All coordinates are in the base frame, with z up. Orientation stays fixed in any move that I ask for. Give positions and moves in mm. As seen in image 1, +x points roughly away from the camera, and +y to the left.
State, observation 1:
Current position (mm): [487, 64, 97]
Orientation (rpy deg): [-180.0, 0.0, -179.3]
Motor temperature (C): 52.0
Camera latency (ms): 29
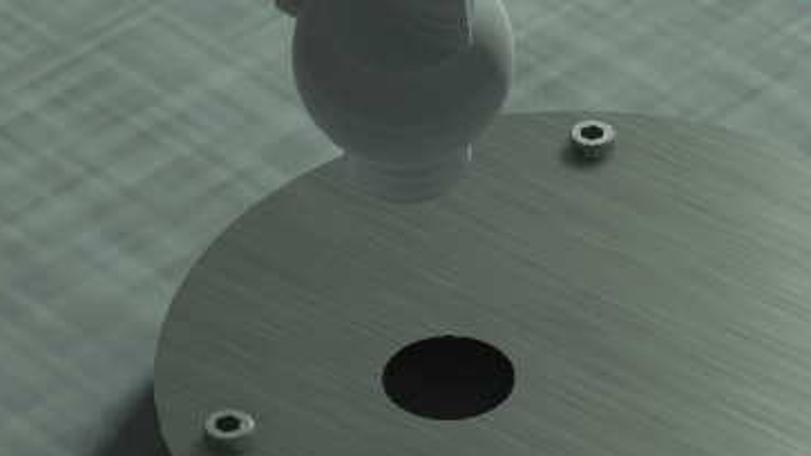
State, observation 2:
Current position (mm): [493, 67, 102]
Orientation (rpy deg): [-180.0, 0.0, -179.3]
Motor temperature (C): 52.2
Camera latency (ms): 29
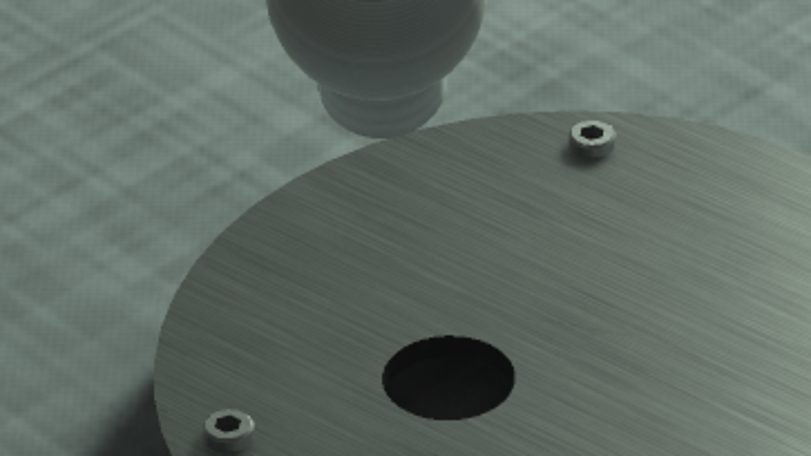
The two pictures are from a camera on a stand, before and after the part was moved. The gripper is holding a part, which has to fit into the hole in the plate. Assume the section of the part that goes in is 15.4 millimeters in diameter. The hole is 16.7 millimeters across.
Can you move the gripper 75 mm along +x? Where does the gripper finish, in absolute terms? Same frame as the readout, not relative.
[568, 67, 102]
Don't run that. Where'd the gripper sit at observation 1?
[487, 64, 97]
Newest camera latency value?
29 ms
